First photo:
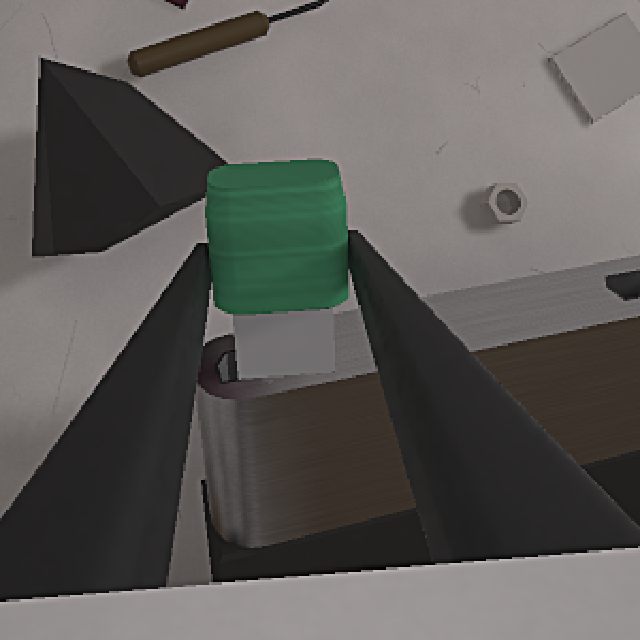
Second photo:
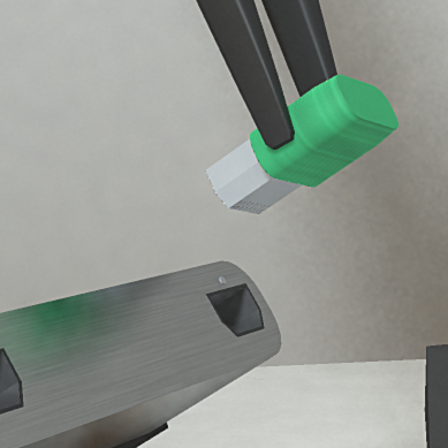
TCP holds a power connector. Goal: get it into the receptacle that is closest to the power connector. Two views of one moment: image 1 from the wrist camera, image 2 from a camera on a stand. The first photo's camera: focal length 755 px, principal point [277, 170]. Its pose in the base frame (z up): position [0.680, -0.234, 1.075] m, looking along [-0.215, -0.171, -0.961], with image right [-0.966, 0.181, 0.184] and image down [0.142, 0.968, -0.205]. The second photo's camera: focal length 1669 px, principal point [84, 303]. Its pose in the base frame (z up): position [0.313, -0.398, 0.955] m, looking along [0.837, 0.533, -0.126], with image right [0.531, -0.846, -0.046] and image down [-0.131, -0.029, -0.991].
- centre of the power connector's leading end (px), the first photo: [285, 361]
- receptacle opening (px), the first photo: [259, 360]
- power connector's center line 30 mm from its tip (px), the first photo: [276, 217]
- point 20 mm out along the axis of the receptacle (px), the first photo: [252, 281]
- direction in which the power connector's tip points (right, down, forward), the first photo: [0.06, 0.94, 0.35]
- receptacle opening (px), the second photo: [238, 310]
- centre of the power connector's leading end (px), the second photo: [235, 193]
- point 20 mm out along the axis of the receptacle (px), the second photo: [305, 267]
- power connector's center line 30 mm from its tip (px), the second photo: [337, 122]
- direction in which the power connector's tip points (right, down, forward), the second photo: [-0.70, 0.48, 0.52]
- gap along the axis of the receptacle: 14.4 mm
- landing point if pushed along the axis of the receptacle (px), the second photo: [188, 225]
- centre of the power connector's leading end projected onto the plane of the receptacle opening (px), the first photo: [290, 423]
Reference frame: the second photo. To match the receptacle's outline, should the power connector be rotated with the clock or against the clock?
against
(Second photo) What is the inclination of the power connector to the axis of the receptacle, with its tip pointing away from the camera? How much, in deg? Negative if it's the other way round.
0
